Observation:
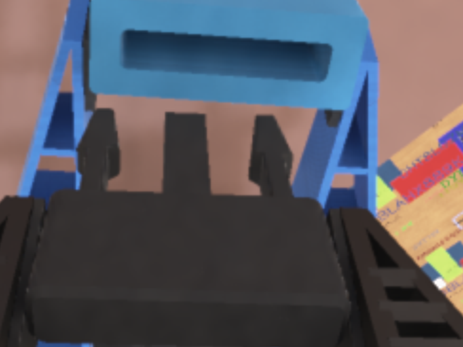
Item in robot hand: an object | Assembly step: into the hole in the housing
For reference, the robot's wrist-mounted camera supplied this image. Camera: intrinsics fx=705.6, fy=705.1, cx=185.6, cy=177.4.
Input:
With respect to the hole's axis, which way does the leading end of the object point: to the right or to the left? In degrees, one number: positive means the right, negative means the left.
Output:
0

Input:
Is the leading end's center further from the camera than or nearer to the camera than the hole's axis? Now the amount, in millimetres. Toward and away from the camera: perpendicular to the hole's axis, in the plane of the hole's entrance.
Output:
11.8 mm further

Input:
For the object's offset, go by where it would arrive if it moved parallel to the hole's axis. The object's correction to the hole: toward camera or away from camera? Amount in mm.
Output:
Toward camera, 11.8 mm.

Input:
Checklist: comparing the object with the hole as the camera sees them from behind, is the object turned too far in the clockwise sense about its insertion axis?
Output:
No

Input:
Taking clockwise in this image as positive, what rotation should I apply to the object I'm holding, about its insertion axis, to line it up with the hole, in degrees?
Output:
+2°

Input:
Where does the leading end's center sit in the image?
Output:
(184, 127)

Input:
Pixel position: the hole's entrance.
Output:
(226, 56)

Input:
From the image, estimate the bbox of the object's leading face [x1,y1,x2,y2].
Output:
[94, 107, 275, 147]

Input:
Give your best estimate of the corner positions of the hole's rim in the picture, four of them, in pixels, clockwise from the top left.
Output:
(121, 28), (334, 44), (325, 82), (119, 68)

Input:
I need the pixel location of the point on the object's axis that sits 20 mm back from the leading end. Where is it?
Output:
(185, 193)

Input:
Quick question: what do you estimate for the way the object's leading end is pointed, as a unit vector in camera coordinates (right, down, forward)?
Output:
[-0.01, -0.56, 0.83]

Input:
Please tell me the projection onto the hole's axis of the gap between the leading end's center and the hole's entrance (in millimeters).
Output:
2.1

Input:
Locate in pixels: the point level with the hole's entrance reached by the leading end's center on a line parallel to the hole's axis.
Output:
(184, 121)

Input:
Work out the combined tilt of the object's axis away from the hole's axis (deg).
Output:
0
